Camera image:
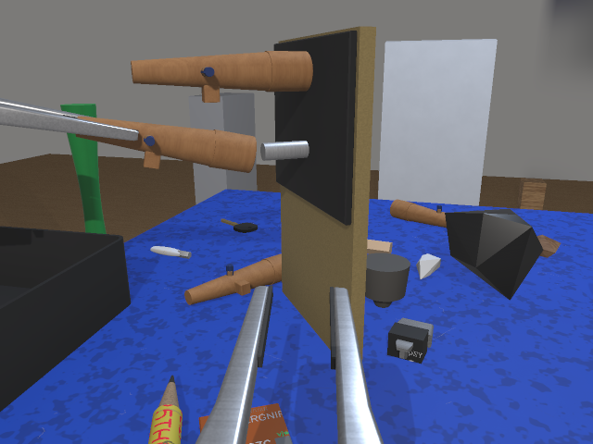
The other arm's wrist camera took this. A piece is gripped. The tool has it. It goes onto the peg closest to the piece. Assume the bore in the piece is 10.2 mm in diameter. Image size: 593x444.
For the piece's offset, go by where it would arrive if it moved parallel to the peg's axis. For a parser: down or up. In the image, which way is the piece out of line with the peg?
down
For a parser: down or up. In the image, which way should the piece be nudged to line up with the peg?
up
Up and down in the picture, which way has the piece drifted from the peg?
Down
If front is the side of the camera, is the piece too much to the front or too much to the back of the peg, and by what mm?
Too much to the back, 7 mm.
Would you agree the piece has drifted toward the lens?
No
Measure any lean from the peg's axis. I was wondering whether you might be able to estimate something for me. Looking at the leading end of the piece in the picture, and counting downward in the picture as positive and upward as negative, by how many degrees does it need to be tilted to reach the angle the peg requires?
-13°
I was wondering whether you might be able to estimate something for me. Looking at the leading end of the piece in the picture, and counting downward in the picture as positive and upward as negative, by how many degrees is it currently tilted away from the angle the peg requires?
+13°
